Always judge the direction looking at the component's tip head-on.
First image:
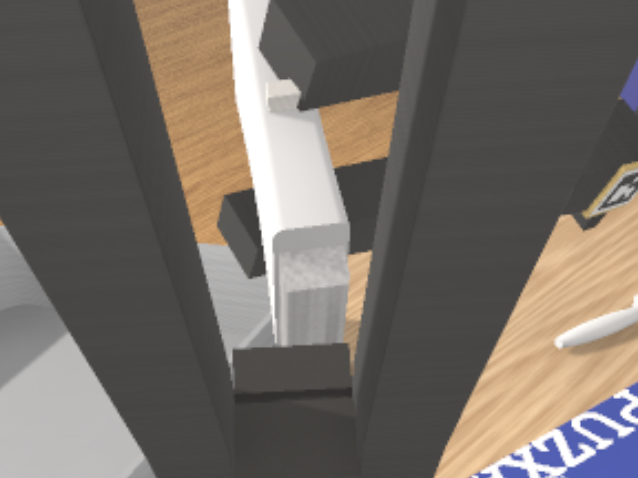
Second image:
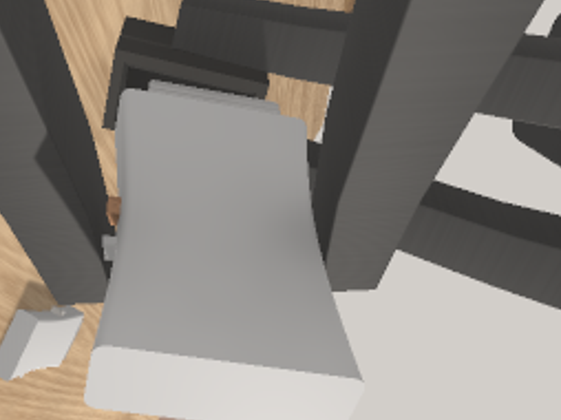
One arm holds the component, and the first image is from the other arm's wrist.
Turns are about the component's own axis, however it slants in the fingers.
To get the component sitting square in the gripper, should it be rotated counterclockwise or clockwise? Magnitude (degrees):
15° clockwise
